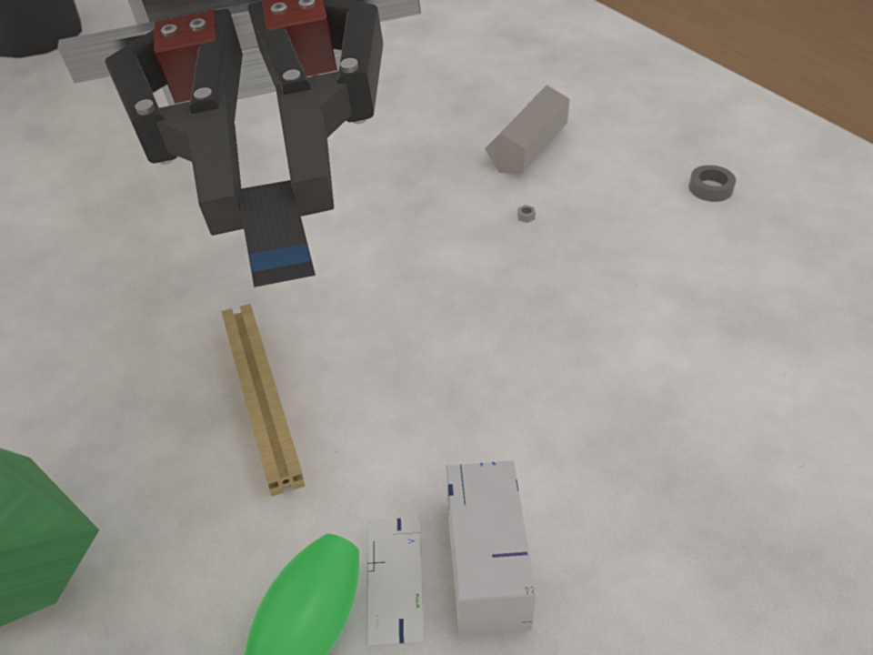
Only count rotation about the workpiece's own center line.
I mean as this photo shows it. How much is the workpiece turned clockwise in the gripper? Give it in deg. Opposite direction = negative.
+5
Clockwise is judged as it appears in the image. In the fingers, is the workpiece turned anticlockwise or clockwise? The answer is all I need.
clockwise
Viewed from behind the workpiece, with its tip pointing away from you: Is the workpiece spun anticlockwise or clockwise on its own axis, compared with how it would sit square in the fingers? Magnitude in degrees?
5 deg anticlockwise
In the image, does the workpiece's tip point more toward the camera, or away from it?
toward
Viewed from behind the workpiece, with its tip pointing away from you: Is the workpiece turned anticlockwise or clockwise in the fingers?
anticlockwise
